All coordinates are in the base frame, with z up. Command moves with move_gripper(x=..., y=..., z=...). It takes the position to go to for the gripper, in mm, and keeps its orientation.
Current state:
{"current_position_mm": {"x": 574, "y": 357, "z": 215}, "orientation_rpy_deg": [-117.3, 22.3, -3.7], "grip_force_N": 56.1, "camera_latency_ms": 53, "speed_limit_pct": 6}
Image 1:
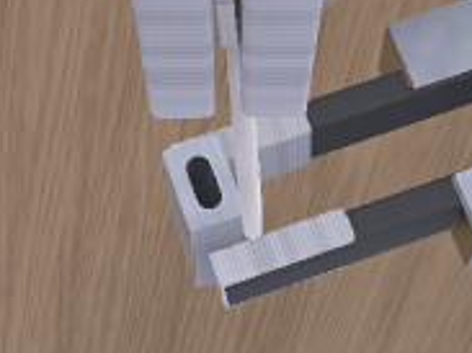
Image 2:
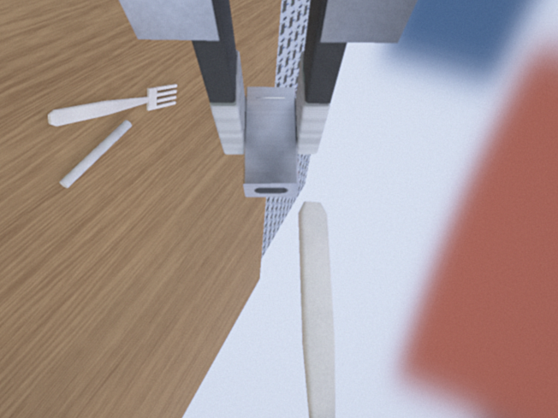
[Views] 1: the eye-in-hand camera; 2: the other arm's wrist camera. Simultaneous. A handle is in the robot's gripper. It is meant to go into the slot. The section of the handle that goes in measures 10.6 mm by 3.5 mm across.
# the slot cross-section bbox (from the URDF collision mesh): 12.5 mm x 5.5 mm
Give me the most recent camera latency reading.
53 ms
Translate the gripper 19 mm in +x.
move_gripper(x=593, y=357, z=215)
